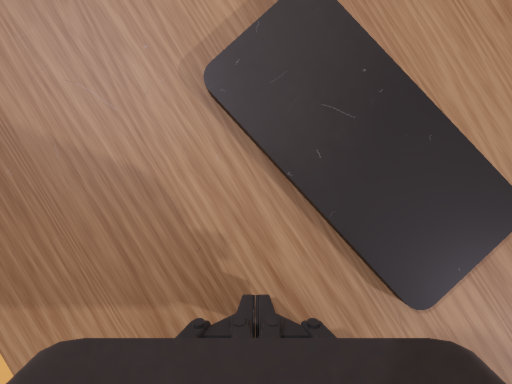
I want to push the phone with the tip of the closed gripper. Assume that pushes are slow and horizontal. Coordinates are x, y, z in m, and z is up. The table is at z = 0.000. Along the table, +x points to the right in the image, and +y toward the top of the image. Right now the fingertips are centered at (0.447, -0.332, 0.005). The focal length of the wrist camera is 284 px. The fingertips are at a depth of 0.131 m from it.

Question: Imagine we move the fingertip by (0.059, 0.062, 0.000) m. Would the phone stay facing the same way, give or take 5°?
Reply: No.
